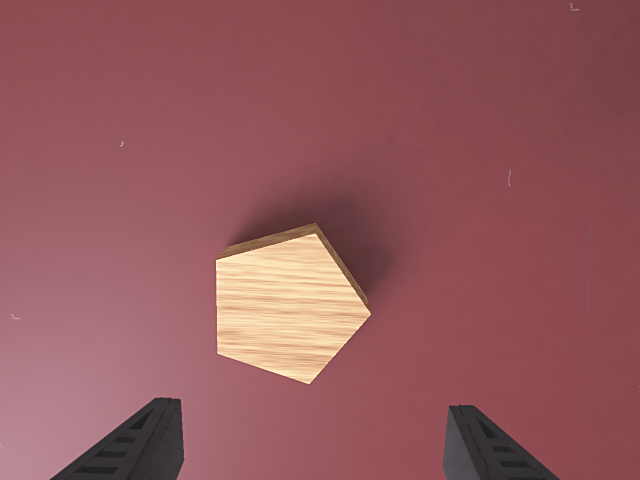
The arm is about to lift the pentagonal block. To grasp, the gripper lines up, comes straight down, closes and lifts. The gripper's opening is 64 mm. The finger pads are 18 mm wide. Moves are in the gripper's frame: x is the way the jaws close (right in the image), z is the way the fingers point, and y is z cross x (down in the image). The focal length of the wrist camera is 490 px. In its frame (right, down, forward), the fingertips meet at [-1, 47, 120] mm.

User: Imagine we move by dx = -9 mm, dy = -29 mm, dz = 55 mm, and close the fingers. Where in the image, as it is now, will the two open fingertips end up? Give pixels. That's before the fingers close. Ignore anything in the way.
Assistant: [197, 251] and [386, 256]

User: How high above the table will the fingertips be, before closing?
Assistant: 11 mm

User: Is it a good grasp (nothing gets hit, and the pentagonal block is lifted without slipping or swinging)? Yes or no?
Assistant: Yes

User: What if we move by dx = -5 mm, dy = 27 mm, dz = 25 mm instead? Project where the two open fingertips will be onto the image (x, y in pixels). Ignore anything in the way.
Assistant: [192, 453] and [400, 458]

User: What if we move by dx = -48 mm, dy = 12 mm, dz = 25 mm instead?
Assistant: [49, 407] and [262, 412]

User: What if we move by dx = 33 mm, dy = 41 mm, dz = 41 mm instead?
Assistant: [317, 459] and [501, 464]

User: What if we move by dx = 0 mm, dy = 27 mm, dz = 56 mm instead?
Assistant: [227, 397] and [401, 402]
